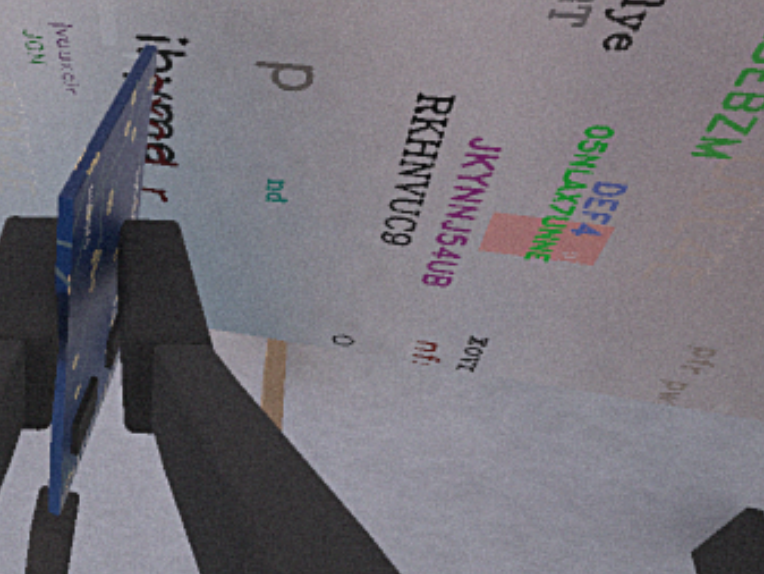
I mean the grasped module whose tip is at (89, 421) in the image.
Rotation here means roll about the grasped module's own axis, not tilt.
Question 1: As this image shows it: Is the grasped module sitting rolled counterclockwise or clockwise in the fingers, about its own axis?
Clockwise

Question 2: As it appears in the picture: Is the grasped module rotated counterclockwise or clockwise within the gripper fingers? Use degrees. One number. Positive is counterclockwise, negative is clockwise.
-19
